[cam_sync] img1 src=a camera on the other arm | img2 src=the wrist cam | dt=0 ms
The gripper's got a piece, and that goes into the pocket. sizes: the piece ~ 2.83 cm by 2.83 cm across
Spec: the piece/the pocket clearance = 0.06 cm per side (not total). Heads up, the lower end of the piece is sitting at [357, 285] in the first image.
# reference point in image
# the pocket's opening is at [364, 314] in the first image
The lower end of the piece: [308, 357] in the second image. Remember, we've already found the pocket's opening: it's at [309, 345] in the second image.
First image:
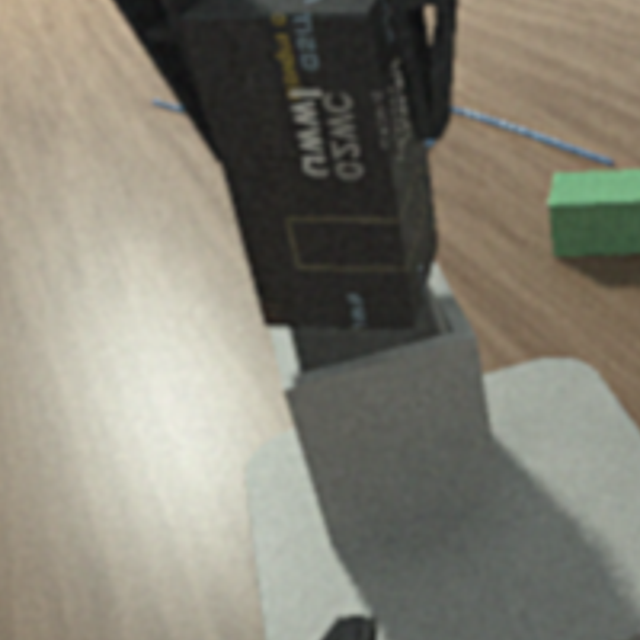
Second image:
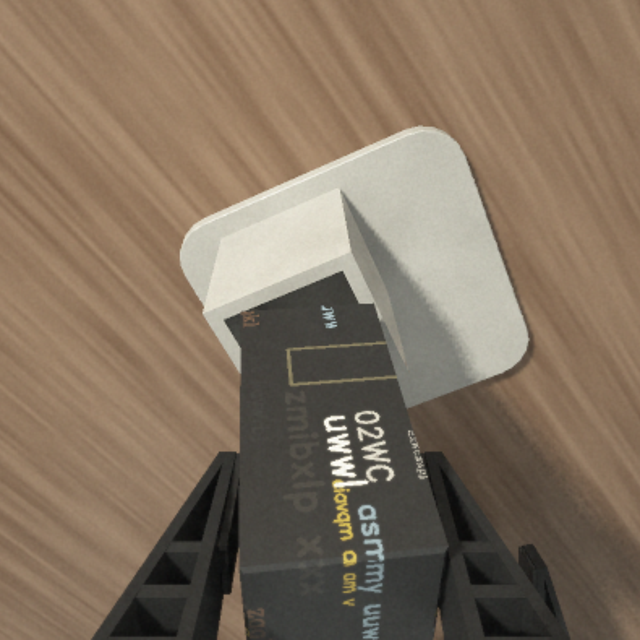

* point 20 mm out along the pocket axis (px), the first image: [343, 225]
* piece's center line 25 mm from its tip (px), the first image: [335, 172]
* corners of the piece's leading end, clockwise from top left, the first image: [307, 246], [436, 248], [413, 330], [268, 327]
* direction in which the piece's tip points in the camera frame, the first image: [0.03, 0.79, 0.61]
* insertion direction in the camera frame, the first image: [0.09, 0.83, 0.55]
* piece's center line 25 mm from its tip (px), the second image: [320, 443]
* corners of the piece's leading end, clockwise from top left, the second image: [243, 311], [370, 304], [366, 398], [250, 407]
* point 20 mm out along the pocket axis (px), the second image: [311, 401]
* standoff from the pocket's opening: 6 mm
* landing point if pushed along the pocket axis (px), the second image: [308, 342]
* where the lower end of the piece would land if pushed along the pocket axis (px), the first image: [363, 312]
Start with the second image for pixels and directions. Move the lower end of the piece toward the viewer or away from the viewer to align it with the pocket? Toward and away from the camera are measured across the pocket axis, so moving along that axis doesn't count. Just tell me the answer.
away
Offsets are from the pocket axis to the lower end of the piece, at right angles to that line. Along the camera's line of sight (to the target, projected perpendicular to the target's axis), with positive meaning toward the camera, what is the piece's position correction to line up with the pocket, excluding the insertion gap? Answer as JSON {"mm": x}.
{"mm": -1}
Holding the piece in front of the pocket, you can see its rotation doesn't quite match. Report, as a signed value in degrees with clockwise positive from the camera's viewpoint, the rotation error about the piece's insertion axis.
+24 degrees
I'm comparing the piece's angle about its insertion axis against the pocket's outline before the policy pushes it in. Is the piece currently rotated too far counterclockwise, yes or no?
No.
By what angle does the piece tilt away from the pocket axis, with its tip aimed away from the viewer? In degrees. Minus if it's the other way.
-4
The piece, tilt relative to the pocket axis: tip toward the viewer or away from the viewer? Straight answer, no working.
toward
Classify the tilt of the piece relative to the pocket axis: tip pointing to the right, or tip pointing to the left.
left
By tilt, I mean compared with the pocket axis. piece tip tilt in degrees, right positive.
-4
